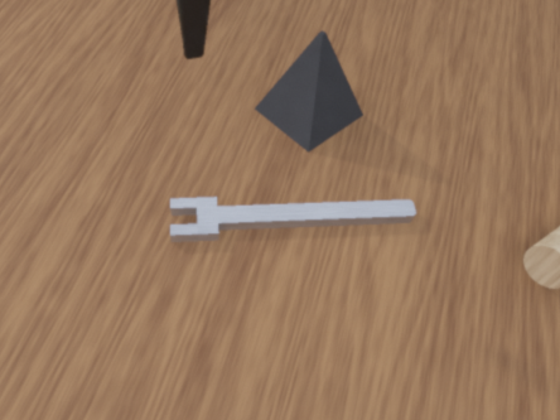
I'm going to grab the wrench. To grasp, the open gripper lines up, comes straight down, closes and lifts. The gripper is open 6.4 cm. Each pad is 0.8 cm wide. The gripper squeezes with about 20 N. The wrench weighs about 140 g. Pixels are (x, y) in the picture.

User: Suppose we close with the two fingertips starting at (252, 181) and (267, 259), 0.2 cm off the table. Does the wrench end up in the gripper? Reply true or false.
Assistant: true
